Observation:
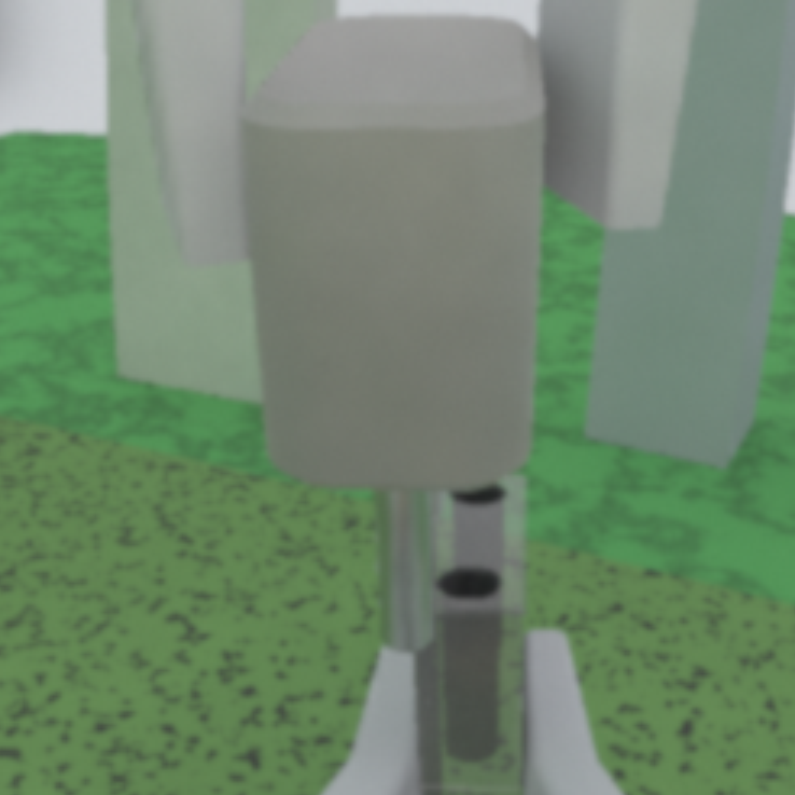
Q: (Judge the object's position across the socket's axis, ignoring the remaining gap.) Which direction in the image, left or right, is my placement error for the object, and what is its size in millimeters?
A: Left, 5.7 mm

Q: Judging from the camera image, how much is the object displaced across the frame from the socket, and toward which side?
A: 5.7 mm toward the left

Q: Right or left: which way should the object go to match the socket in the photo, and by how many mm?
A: Right, 5.7 mm

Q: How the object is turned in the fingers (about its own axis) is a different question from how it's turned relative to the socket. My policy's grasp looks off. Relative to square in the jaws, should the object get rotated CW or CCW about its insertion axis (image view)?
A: CCW

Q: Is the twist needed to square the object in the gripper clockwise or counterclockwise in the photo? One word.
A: counterclockwise

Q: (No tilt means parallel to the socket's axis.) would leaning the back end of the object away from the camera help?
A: yes

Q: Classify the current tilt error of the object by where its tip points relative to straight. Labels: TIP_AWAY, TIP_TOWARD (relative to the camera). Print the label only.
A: TIP_AWAY

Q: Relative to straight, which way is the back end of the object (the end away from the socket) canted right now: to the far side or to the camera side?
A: Camera side

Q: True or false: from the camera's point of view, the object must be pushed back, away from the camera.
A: True

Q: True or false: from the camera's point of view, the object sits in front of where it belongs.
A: True

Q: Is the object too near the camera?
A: Yes
